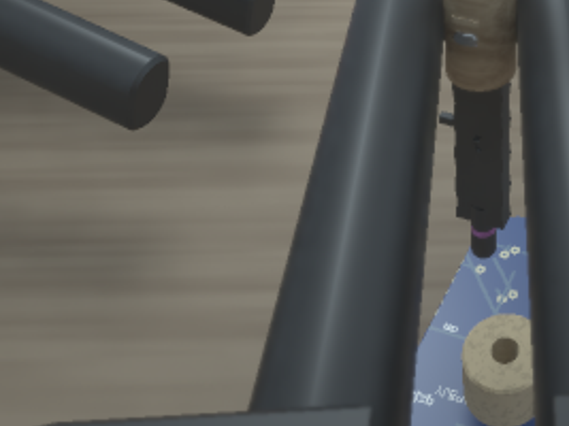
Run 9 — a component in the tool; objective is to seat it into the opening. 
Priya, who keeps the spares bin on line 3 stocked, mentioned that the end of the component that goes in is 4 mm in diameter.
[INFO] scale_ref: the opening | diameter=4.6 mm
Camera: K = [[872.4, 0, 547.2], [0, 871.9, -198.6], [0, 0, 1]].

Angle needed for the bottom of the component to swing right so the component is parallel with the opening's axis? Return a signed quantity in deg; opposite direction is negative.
1

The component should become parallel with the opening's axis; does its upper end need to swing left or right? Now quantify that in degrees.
1° left

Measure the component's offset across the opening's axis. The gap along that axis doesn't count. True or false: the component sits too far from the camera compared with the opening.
True

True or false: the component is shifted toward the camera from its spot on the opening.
False
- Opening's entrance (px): [504, 350]
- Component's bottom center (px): [483, 248]
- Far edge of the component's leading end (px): [483, 238]
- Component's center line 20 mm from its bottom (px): [482, 149]
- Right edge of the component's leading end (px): [496, 248]
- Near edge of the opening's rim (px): [505, 363]
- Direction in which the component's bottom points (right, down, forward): [-0.01, 0.94, 0.34]
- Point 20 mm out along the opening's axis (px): [502, 255]
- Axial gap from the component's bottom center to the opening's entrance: 15 mm
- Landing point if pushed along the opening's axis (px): [486, 318]
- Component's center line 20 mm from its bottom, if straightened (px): [480, 149]
